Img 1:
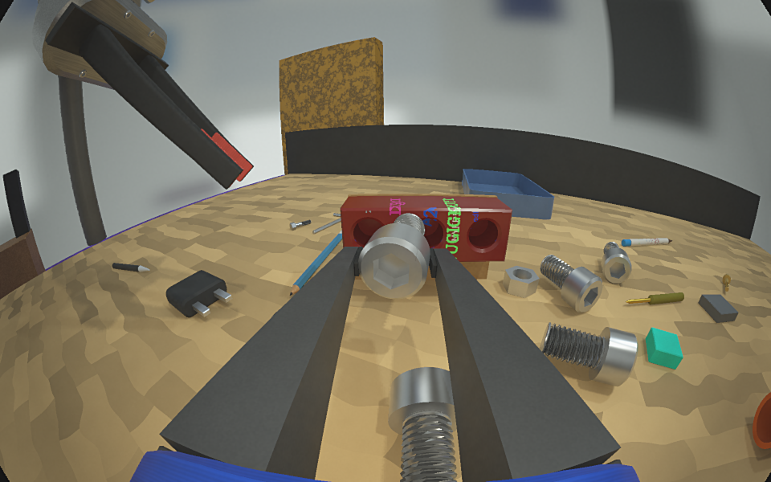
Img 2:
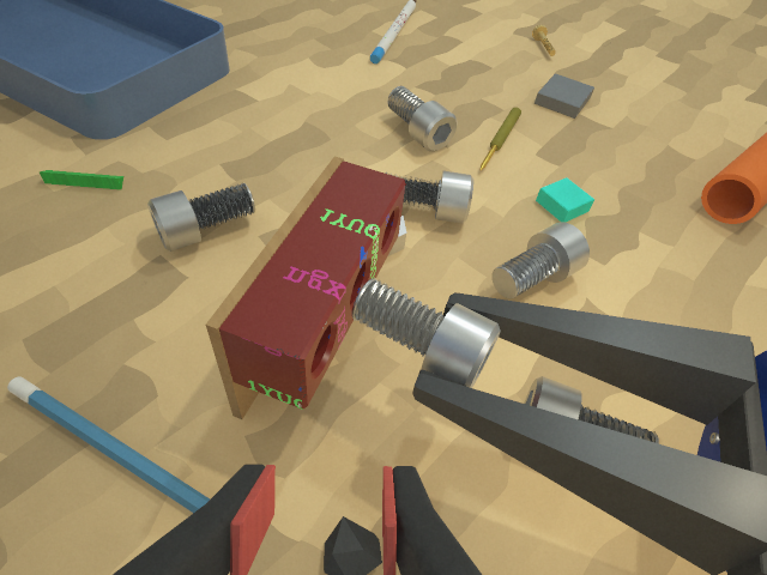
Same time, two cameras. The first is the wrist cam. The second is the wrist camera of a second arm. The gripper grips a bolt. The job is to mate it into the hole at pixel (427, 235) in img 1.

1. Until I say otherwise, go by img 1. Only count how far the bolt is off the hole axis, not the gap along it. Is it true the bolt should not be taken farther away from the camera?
No

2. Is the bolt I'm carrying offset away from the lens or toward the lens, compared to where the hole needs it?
It's offset toward the lens.

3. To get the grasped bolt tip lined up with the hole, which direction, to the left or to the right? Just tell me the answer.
Right

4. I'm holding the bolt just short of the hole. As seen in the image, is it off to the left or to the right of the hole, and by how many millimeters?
To the left, 11 mm

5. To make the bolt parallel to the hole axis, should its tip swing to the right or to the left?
Left

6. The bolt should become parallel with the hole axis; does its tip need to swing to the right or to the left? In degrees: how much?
Left, 10°
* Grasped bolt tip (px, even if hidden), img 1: [409, 228]
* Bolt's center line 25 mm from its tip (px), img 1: [402, 244]
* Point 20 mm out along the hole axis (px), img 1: [431, 248]
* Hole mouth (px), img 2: [360, 284]
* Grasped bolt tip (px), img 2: [363, 298]
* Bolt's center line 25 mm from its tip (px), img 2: [416, 325]
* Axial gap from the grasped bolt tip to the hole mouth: 0.006 m
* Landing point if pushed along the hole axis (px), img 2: [350, 293]
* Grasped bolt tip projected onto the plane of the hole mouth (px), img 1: [408, 224]

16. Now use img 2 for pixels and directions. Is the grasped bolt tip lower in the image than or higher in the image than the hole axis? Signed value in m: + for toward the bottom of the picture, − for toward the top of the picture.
0.005

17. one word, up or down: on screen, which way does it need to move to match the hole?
up

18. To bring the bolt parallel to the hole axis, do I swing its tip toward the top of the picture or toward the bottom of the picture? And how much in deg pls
Down, 8°

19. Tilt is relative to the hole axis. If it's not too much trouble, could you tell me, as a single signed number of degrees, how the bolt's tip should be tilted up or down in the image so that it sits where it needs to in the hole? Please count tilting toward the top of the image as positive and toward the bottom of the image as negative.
-8°
